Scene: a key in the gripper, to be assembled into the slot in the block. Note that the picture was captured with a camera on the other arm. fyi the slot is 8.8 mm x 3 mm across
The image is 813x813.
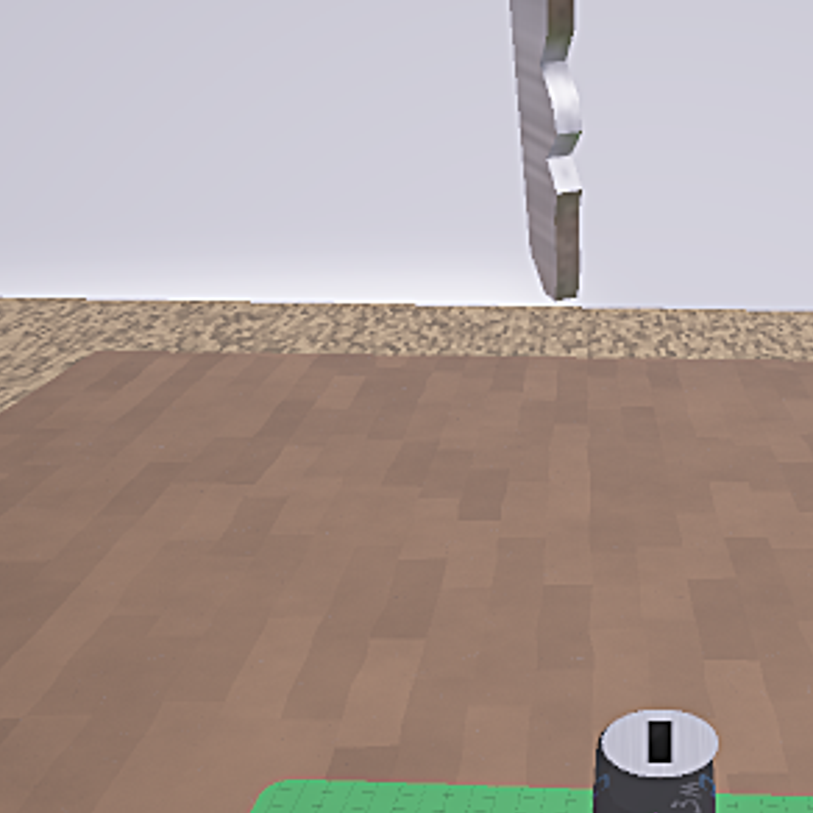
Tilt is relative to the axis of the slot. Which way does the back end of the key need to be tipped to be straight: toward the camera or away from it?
The back end needs to be tipped away from the camera.
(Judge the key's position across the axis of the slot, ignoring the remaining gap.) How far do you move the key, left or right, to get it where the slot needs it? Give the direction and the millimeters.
9.5 mm right
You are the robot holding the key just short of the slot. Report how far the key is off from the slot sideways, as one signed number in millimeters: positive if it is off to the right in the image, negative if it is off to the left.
-9.5 mm
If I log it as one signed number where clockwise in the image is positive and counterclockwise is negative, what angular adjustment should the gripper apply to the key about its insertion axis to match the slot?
28°
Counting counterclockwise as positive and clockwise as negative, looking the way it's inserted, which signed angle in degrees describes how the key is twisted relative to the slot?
28°
